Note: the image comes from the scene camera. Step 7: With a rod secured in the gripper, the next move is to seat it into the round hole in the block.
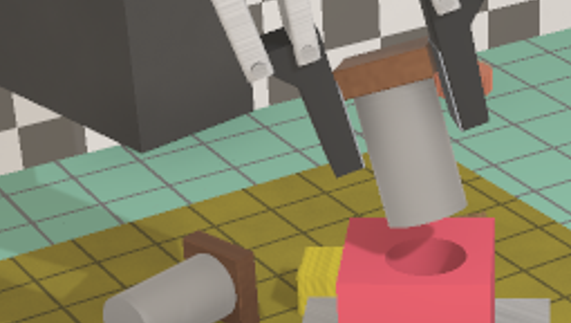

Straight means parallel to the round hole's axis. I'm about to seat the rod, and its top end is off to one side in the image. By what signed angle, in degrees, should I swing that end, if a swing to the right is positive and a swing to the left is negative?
13°
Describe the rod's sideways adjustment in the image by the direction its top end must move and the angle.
Right, 13°
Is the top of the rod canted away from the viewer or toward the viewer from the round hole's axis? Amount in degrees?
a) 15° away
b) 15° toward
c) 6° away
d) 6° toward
a
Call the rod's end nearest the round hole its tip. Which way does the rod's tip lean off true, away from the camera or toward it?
Toward
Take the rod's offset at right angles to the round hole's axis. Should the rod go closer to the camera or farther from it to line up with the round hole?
Closer
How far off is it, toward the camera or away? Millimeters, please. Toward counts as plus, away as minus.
-3.9 mm
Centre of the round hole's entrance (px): [425, 256]
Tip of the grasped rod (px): [428, 214]
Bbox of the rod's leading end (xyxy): [388, 201, 467, 228]
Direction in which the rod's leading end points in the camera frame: [0.27, 0.93, 0.27]
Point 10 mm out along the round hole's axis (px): [425, 227]
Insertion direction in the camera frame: [0.04, 0.86, 0.52]
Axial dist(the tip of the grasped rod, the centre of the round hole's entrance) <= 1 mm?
No
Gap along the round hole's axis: 12.4 mm
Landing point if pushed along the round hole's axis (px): [429, 250]
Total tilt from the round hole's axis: 20°
